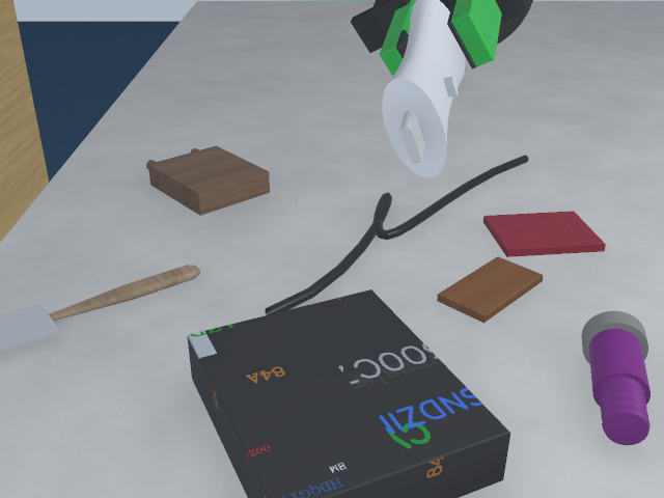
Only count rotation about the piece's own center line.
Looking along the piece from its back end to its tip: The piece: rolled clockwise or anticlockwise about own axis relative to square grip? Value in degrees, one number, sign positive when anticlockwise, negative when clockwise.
+13
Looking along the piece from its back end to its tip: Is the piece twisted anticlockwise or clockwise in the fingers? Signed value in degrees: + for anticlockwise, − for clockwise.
+13
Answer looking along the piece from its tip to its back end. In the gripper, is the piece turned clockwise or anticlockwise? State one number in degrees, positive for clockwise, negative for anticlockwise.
+13
